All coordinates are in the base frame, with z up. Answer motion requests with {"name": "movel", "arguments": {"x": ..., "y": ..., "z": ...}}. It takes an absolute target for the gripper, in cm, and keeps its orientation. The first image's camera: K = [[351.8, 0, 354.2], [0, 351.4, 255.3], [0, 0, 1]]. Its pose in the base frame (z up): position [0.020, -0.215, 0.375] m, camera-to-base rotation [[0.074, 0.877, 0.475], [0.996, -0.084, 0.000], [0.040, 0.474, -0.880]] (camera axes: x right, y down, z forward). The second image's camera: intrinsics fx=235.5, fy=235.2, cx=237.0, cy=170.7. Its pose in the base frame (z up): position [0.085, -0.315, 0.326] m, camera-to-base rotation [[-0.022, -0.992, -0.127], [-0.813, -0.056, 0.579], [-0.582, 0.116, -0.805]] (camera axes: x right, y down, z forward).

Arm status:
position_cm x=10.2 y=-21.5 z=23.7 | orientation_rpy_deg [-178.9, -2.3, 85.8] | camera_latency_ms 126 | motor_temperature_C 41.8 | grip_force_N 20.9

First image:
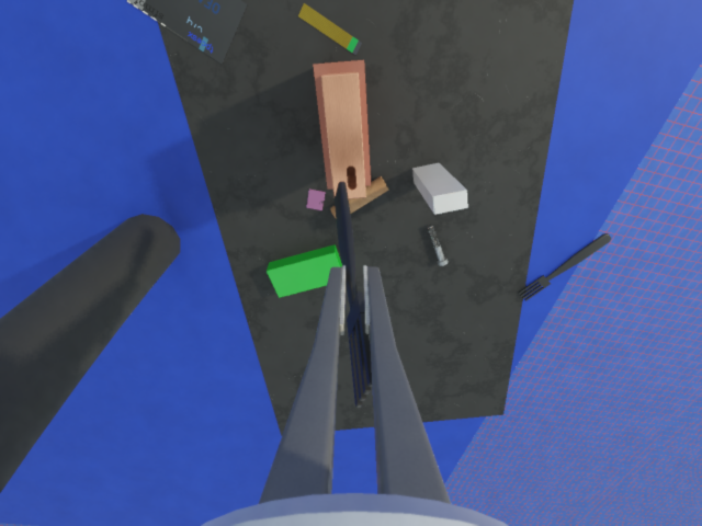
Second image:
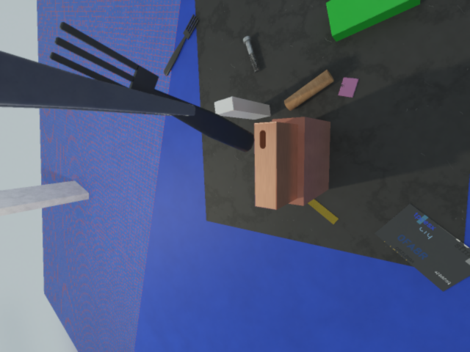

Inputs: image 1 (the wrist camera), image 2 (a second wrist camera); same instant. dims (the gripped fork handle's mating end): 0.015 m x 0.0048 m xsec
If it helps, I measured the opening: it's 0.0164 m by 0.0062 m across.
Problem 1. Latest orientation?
[-178.9, -2.3, 85.8]

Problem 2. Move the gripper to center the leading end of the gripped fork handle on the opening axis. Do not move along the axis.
{"name": "movel", "arguments": {"x": 10.5, "y": -20.7, "z": 23.7}}

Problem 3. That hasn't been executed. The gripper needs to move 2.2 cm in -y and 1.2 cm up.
{"name": "movel", "arguments": {"x": 10.2, "y": -23.7, "z": 24.9}}
